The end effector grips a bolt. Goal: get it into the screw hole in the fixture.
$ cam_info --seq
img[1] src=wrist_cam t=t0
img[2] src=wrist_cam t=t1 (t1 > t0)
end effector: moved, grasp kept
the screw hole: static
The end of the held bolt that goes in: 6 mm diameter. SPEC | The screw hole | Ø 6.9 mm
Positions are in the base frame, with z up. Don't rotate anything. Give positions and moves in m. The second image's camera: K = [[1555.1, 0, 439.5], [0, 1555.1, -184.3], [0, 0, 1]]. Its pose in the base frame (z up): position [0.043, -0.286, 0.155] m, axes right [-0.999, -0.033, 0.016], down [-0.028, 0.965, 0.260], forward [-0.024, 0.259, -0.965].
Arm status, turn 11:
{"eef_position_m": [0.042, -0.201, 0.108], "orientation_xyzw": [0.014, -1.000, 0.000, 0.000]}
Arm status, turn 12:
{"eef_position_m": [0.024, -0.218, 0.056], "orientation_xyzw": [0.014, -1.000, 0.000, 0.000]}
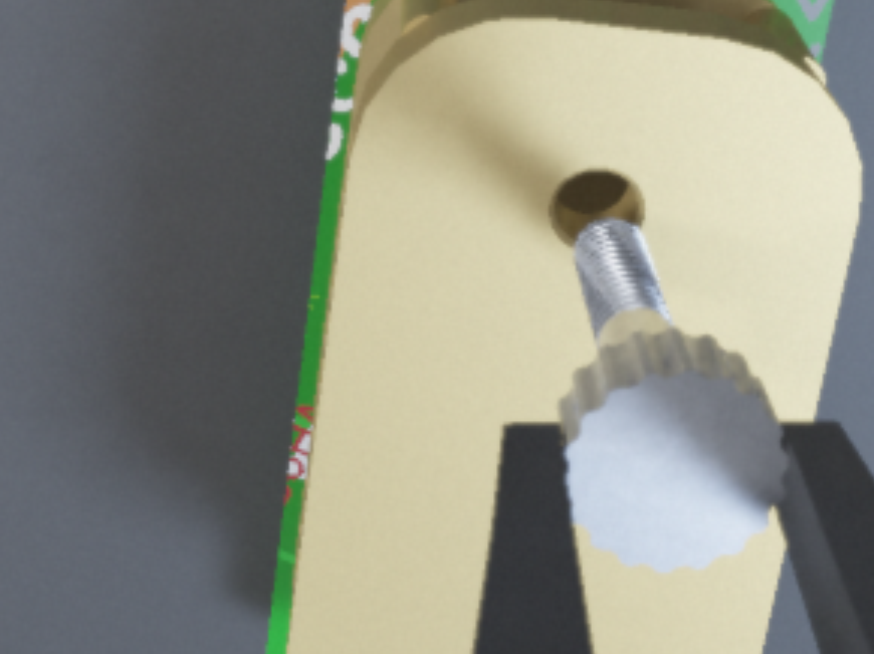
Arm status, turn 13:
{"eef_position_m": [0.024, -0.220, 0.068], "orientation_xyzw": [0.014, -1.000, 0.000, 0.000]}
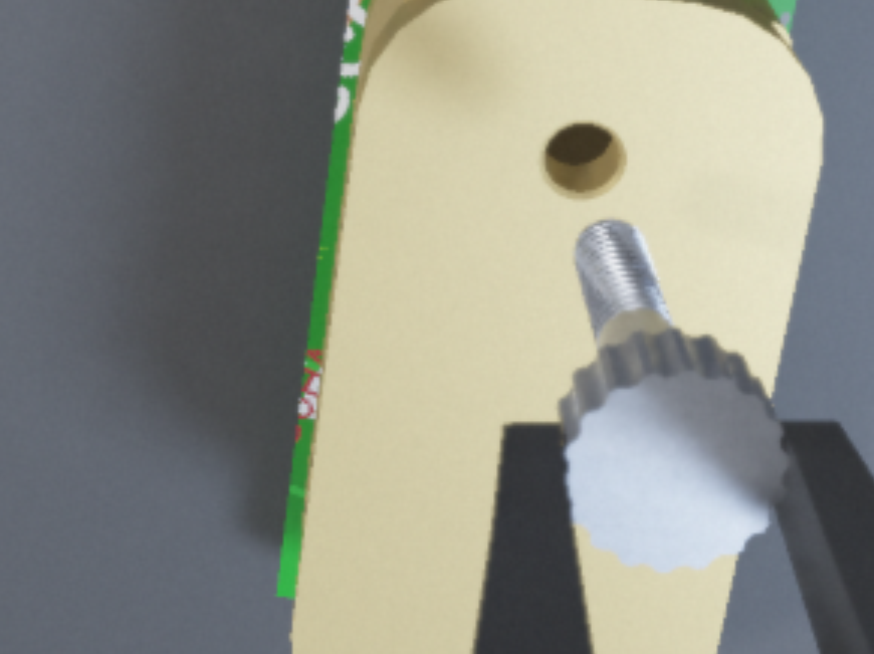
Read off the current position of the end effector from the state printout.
[0.024, -0.220, 0.068]
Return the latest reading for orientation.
[0.014, -1.000, 0.000, 0.000]
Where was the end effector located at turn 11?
[0.042, -0.201, 0.108]
